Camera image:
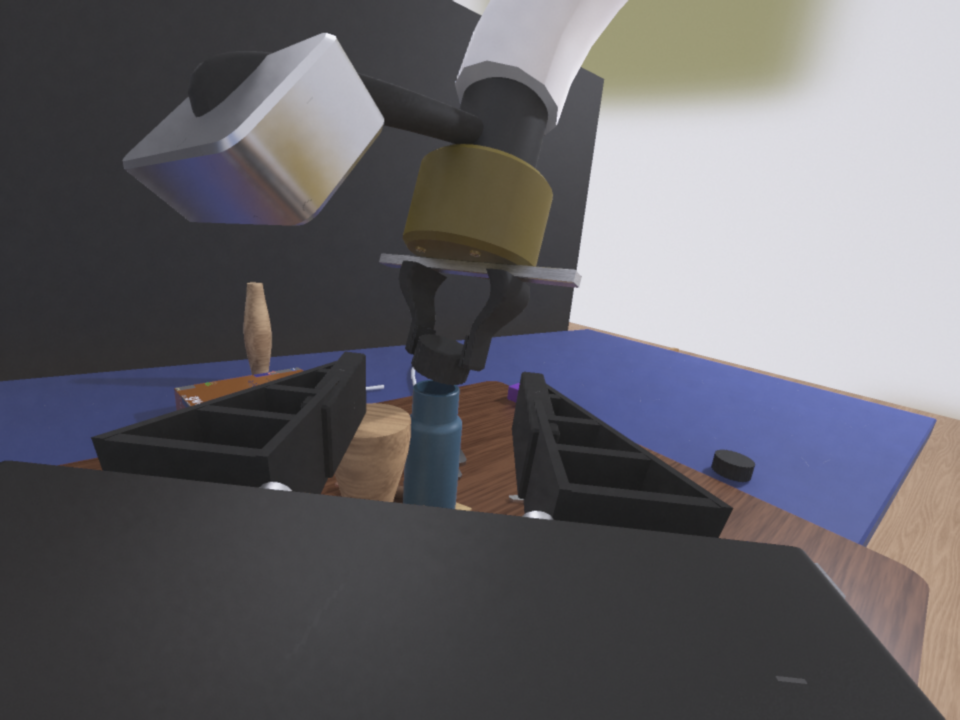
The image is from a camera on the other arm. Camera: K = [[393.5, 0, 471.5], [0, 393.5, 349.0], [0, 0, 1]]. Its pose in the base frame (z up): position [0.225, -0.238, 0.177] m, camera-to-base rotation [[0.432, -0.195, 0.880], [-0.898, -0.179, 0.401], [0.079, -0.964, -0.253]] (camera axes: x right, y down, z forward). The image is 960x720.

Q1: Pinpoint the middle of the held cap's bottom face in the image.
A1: (439, 370)
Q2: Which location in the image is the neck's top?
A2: (436, 387)
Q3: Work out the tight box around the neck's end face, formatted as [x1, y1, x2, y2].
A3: [414, 379, 458, 395]
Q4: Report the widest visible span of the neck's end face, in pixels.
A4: 45 px
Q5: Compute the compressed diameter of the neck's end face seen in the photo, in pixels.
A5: 16 px
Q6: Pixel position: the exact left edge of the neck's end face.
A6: (414, 386)
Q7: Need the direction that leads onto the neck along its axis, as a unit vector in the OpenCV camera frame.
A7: [-0.08, 0.96, 0.25]
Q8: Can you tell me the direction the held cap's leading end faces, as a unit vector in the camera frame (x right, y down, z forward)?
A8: [-0.34, 0.90, 0.28]
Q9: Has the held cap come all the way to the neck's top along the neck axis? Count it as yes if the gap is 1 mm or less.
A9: No
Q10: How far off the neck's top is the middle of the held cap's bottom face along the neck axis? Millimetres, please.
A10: 11.7 mm
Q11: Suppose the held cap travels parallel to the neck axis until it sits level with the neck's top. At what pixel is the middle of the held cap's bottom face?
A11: (437, 391)
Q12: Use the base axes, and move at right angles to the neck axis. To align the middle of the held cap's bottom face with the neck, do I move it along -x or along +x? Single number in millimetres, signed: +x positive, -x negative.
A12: +5.2
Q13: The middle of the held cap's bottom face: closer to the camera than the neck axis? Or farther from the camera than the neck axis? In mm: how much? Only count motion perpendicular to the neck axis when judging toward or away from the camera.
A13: Closer, 6.5 mm
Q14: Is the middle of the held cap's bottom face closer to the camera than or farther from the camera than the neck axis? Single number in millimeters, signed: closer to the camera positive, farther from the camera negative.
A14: +6.5
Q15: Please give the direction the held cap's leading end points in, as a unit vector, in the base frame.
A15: [-0.07, 0.25, -0.96]
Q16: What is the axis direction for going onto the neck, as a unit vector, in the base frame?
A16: [0.00, 0.00, -1.00]
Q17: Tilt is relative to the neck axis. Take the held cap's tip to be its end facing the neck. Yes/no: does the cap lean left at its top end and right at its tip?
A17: no
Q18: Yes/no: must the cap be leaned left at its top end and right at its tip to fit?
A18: yes
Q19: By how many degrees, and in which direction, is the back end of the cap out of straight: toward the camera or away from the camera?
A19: 4°, toward the camera
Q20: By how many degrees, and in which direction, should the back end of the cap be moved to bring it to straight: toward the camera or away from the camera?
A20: 4°, away from the camera
